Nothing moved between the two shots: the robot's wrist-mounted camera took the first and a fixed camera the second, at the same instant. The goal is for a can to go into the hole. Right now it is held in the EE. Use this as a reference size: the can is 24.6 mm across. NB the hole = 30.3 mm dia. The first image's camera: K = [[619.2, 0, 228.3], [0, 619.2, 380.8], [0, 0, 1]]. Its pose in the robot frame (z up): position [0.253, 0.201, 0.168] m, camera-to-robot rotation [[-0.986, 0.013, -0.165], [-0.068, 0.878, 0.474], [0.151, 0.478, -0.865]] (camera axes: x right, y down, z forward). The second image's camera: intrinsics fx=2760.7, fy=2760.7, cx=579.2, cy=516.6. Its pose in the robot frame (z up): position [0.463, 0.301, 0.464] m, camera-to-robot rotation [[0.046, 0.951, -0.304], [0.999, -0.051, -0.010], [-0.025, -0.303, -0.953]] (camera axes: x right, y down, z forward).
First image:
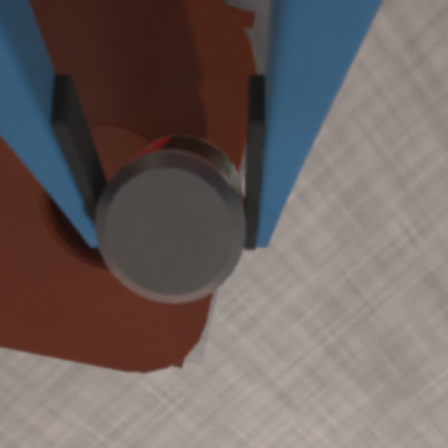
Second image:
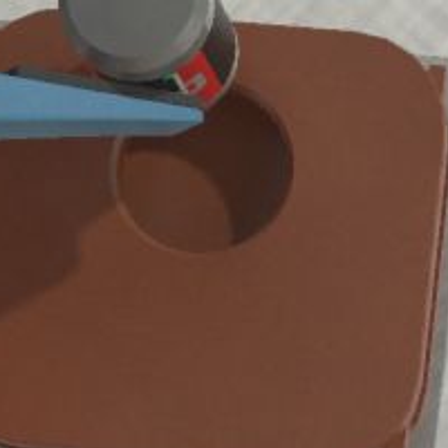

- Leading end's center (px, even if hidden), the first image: (183, 197)
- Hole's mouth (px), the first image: (110, 199)
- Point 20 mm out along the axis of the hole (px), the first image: (91, 219)
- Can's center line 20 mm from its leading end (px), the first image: (175, 218)
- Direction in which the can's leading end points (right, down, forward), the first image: [0.01, -0.45, 0.89]
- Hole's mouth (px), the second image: (201, 167)
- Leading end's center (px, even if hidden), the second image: (169, 57)
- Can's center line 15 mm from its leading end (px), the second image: (152, 29)
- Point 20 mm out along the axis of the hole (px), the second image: (180, 134)
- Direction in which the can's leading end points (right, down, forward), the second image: [0.04, 0.15, 0.99]
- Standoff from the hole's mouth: 9.5 mm
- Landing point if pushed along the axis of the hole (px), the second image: (179, 74)
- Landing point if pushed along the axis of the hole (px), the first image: (186, 189)
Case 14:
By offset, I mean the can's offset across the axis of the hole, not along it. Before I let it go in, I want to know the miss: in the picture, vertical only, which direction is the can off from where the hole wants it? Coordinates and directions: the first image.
Up
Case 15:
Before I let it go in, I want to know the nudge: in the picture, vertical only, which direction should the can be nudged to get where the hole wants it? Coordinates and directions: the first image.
Down
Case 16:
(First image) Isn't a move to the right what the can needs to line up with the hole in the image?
No
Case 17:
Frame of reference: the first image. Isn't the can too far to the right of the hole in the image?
Yes
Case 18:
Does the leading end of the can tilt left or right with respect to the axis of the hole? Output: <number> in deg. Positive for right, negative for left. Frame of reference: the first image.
0
